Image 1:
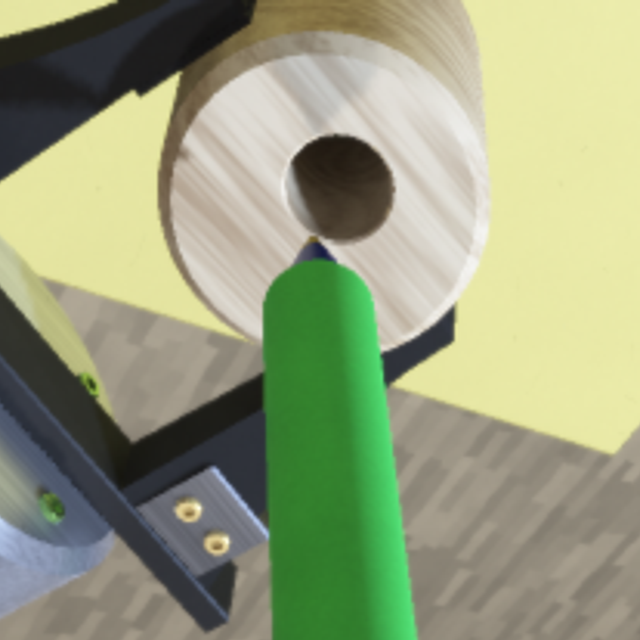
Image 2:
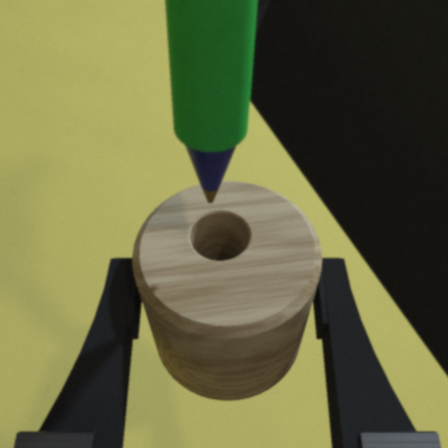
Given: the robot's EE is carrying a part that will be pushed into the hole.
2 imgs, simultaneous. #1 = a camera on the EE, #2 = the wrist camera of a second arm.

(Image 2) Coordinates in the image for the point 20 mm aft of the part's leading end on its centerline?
(210, 128)
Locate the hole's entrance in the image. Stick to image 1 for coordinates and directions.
(338, 190)
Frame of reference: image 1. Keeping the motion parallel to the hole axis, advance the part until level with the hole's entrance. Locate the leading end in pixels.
(317, 188)
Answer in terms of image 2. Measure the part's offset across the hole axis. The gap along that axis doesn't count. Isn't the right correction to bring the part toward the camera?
No
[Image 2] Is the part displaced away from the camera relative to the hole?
No
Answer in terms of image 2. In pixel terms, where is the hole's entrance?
(219, 234)
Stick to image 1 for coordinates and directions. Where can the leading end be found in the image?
(312, 240)
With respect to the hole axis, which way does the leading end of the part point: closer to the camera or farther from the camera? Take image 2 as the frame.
Closer
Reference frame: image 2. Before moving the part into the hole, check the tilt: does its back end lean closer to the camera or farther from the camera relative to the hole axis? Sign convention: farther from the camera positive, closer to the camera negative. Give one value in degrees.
4
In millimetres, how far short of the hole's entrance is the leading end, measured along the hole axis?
16 mm
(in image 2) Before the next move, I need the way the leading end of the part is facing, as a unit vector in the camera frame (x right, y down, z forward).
[-0.03, 0.60, 0.80]
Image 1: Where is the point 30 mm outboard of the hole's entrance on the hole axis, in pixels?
(331, 293)
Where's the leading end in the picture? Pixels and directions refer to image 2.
(210, 201)
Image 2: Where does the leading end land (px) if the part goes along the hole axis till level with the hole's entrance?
(212, 242)
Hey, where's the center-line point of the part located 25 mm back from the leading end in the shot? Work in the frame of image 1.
(320, 332)
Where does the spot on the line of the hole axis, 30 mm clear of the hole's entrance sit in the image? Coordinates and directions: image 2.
(217, 147)
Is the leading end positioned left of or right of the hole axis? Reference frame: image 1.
Left
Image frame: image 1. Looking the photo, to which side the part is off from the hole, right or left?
Left
